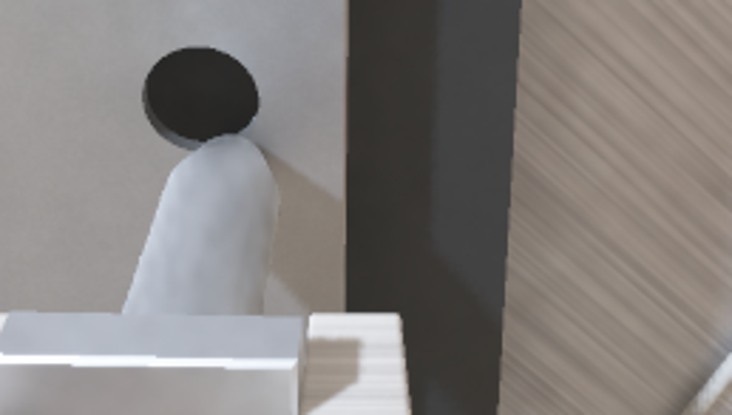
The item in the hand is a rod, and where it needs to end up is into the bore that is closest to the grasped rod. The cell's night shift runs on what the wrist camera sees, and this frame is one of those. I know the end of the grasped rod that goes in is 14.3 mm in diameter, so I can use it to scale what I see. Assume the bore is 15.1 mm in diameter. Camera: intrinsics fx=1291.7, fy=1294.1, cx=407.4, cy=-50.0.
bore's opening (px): (200, 100)
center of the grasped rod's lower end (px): (231, 165)
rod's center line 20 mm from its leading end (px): (209, 251)
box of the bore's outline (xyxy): [142, 46, 258, 151]
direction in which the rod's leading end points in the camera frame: [0.00, -0.34, 0.94]
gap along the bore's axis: 2 mm
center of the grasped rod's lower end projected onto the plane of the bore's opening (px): (233, 158)
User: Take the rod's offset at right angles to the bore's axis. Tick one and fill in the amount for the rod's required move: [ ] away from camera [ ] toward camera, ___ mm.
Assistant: Toward camera, 7 mm
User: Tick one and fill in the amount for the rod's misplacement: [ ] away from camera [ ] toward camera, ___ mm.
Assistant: Away from camera, 7 mm
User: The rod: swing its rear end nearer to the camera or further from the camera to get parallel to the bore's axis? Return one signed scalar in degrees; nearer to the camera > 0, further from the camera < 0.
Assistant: 0
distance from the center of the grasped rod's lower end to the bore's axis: 9 mm
